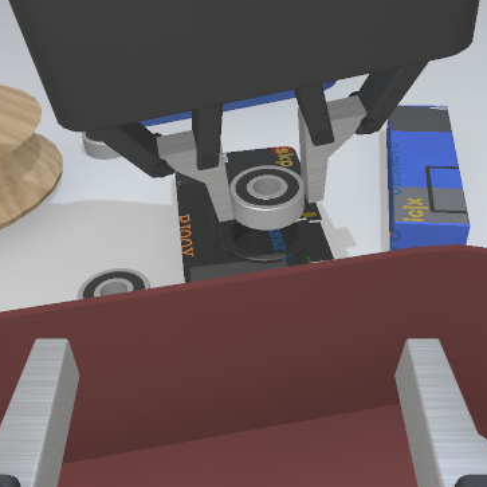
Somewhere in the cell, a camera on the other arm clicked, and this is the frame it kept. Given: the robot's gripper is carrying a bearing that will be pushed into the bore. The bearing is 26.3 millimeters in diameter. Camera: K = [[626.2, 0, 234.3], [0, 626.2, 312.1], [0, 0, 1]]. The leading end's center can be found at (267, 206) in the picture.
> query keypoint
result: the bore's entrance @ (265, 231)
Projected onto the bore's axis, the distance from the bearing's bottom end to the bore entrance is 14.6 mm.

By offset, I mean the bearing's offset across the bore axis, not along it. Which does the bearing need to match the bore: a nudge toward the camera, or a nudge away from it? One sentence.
It needs a nudge away from the camera.
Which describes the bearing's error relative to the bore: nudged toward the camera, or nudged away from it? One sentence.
It's nudged toward the camera.
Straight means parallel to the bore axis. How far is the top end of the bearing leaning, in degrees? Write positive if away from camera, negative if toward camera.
-4.1°
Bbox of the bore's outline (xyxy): [230, 211, 300, 252]
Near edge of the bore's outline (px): (266, 252)
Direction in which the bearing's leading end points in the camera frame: [0.05, 0.68, 0.73]
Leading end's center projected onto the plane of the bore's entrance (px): (268, 239)
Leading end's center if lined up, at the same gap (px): (264, 198)
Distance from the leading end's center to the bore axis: 5.6 mm
